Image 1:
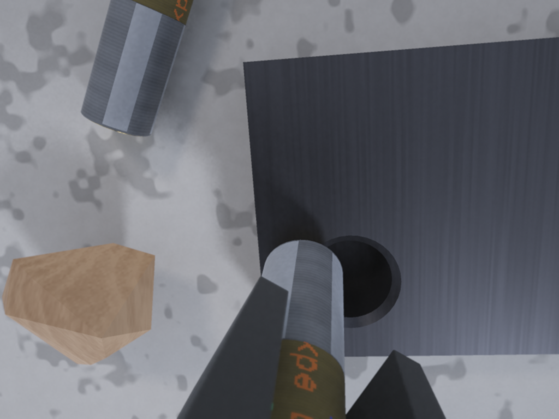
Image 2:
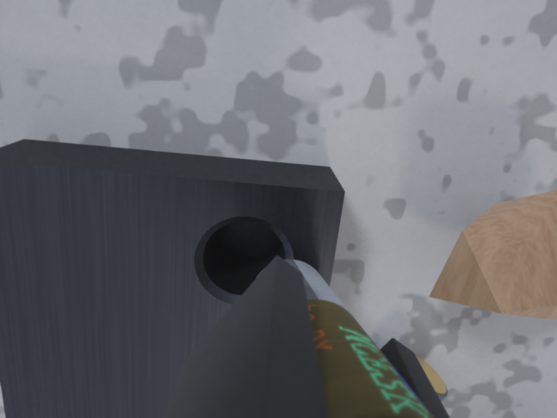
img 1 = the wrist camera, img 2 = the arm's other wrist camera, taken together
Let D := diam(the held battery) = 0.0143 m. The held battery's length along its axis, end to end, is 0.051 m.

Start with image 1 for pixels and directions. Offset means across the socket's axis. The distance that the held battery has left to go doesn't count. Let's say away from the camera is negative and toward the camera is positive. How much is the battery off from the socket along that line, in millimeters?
+4 mm
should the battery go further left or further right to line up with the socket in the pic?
further right
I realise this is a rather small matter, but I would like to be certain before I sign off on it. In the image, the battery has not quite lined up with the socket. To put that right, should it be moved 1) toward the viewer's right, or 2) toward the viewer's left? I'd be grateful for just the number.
1
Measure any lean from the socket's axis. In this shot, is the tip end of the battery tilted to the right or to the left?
It's tilted to the right.
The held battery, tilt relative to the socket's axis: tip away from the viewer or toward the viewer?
toward
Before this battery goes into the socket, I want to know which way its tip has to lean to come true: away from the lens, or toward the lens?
Away from the lens
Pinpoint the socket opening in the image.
(350, 283)
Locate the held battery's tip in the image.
(303, 271)
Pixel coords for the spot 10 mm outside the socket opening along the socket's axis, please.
(355, 307)
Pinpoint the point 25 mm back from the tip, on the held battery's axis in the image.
(290, 385)
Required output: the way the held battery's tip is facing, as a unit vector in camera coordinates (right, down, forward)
[0.12, -0.47, 0.87]
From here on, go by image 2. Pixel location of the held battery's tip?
(288, 296)
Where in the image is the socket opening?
(244, 262)
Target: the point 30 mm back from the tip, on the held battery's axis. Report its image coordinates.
(322, 373)
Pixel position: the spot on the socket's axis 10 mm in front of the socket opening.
(241, 289)
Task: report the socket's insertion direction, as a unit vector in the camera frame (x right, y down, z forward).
[-0.03, -0.34, 0.94]
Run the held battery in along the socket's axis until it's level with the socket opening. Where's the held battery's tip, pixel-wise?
(287, 285)
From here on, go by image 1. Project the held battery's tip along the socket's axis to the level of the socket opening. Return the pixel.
(303, 264)
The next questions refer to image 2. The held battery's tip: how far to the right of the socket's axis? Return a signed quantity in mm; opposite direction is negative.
8
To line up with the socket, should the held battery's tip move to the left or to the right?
left
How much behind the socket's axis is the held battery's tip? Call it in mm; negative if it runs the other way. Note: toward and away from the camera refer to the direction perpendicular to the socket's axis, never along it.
5
